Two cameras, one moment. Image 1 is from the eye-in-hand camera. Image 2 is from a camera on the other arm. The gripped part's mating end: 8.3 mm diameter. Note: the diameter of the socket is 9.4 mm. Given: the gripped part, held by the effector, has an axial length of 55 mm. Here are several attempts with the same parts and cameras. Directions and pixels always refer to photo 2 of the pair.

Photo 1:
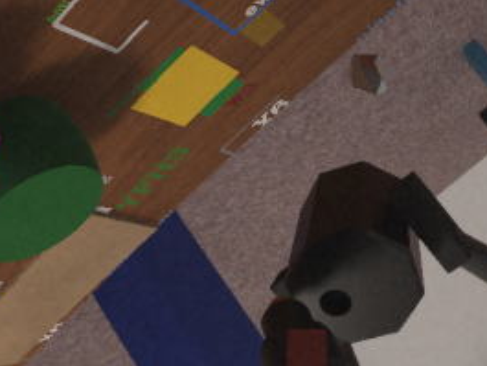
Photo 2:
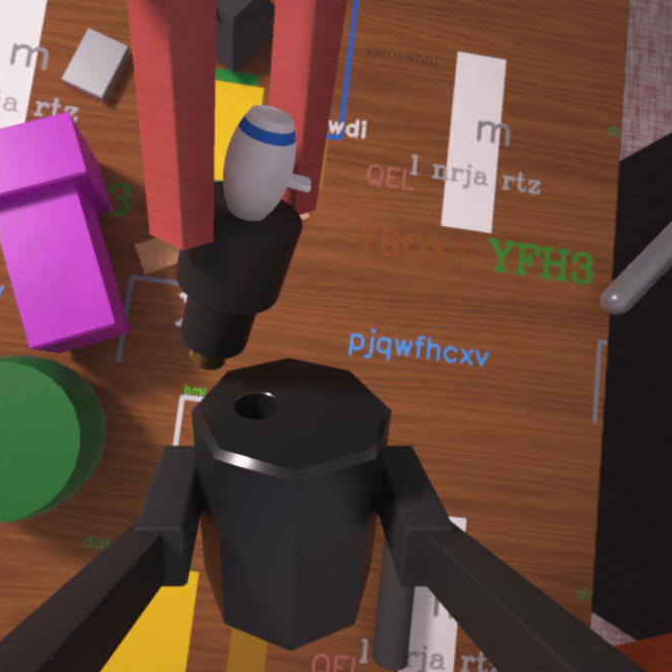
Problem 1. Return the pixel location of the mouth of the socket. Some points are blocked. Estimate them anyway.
[256, 405]
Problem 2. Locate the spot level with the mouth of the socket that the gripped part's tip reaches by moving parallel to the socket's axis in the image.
[209, 375]

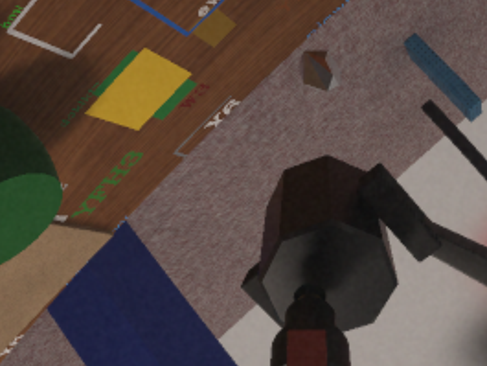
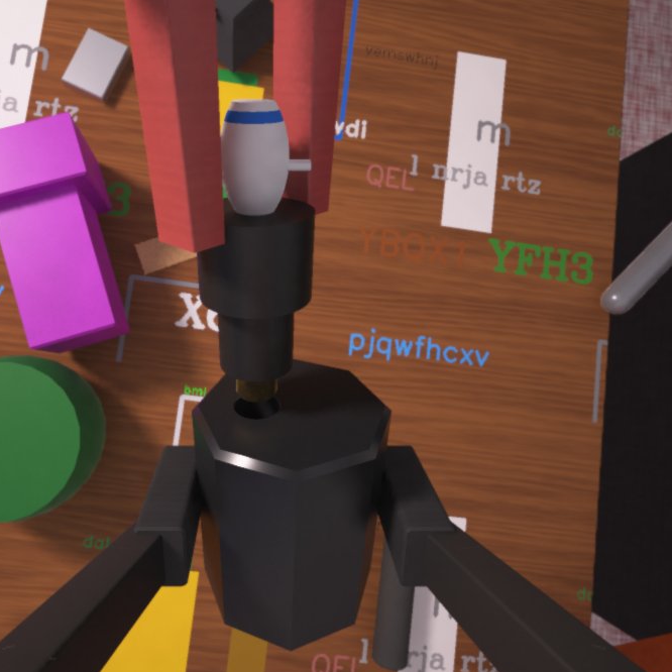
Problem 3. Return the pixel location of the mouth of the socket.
[256, 405]
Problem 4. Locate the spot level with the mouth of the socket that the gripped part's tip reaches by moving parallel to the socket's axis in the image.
[256, 405]

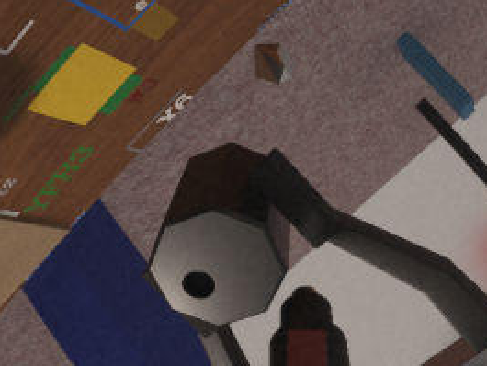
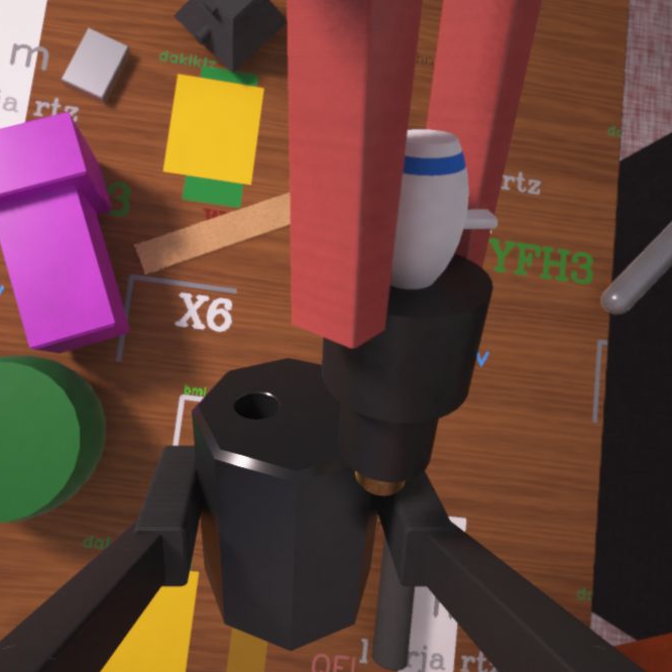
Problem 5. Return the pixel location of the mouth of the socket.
[256, 405]
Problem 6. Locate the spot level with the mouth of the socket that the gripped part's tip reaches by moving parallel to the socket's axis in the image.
[378, 486]

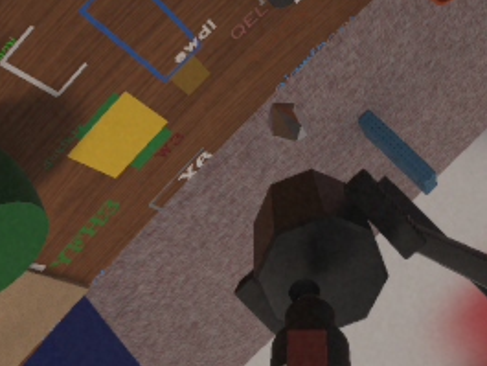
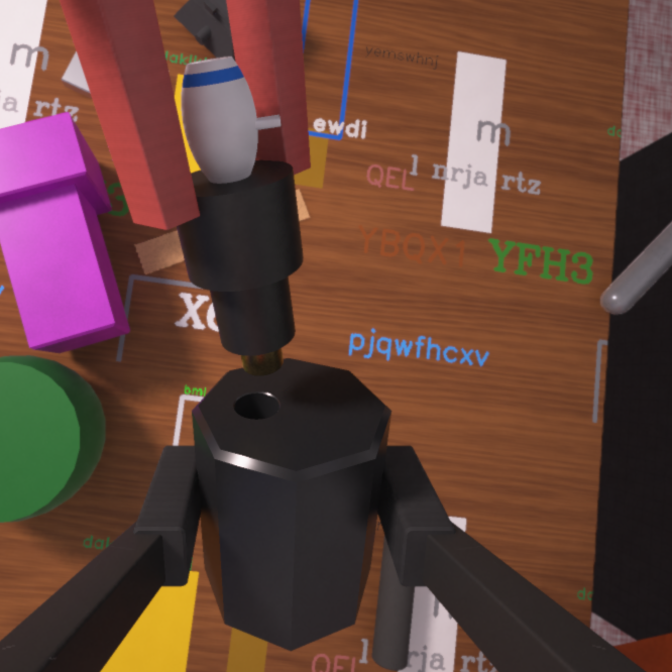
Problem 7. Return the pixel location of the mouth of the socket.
[256, 405]
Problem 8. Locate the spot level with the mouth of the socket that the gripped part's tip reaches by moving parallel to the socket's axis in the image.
[263, 404]
